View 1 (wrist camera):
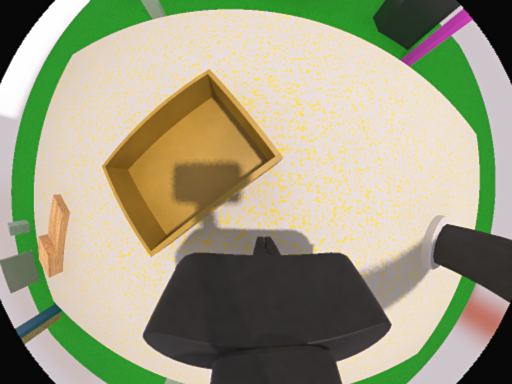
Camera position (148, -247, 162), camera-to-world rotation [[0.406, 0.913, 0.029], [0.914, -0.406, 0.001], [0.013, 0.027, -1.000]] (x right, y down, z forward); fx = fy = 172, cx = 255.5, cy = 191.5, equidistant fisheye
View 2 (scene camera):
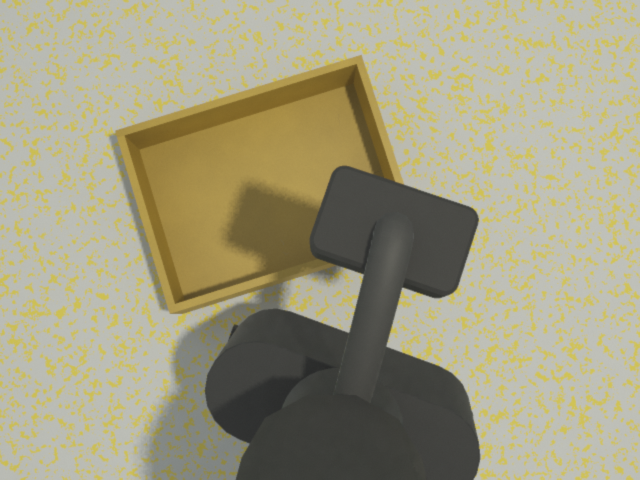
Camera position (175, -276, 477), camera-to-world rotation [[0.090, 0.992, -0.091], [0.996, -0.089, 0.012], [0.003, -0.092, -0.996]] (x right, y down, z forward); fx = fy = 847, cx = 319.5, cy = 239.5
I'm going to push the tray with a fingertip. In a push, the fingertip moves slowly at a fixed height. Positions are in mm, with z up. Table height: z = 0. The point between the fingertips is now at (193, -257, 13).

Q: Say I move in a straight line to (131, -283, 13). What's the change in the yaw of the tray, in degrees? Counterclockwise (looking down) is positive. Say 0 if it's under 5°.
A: 0

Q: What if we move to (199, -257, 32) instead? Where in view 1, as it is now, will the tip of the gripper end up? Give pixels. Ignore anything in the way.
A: (268, 252)

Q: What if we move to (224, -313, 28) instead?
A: (221, 293)
